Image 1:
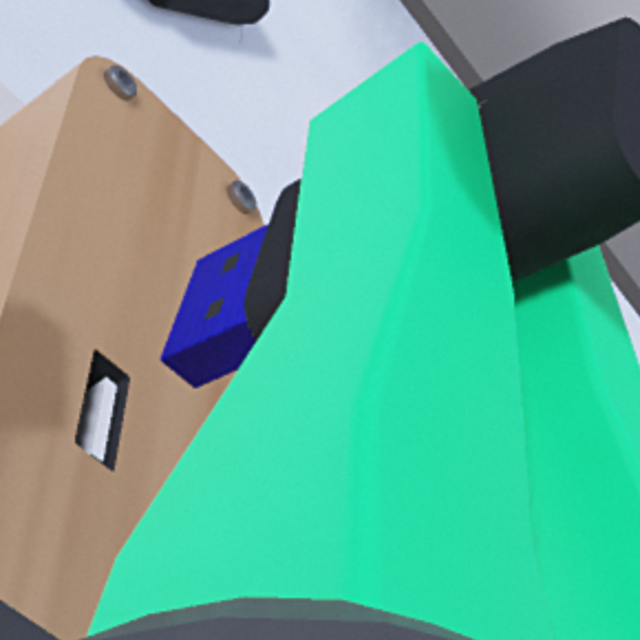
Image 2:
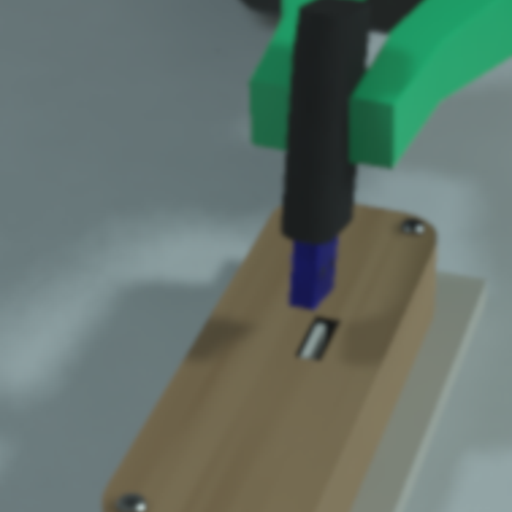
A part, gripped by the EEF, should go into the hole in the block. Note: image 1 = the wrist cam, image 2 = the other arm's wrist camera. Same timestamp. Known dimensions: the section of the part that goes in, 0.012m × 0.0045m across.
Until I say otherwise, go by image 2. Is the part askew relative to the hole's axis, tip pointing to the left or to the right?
Left
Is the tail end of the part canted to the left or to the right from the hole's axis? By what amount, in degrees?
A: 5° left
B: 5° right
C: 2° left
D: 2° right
B
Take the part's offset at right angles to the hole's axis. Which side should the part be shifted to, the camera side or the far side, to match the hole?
The far side, 3.0 mm.
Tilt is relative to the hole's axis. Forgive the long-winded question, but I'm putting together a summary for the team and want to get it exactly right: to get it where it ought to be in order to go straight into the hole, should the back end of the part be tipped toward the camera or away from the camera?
Toward
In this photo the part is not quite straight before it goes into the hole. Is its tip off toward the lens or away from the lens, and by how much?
Toward the lens, 15°
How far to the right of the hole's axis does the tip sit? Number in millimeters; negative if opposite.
-1.0
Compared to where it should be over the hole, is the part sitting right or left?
left
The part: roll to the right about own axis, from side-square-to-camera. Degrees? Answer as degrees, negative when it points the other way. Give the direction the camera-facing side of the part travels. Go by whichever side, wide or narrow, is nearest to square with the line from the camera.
-15
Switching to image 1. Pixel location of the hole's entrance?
[103, 408]
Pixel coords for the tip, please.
[195, 323]
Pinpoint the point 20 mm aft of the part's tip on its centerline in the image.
[364, 241]
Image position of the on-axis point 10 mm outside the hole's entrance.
[187, 350]
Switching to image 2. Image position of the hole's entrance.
[318, 338]
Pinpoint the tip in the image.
[311, 297]
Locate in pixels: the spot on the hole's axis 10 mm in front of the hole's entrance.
[317, 290]
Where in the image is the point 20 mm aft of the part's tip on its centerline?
[320, 179]
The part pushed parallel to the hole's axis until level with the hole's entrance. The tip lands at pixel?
[312, 348]
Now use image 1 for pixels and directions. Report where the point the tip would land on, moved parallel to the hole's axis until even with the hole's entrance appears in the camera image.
[108, 383]
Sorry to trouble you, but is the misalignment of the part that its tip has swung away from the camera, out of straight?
Yes
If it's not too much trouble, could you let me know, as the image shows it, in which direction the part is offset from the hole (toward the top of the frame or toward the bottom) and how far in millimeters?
Toward the top of the frame, 1.6 mm
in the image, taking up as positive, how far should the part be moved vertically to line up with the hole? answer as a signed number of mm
-1.6 mm
